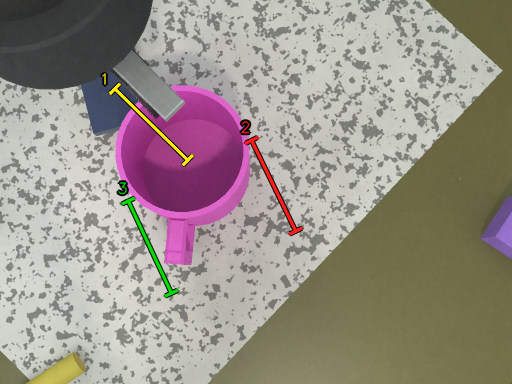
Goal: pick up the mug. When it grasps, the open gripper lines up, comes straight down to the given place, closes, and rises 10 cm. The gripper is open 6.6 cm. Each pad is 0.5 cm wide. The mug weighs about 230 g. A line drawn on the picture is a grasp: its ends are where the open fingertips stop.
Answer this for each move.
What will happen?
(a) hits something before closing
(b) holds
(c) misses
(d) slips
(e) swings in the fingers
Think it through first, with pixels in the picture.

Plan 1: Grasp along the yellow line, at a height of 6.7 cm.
Open fingertips: [114, 88] and [187, 160]
Way in: clear.
The fingers overlap it by 2.8 cm from their tips.
Width at the pads: 0.3 cm
Once gripped, the pads press on it head-on.
Weight: about 230 g
Center of mass: [188, 171], 4.3 cm horizontally from the middle of where it's gripped
The pads can hold that.
Answer: b
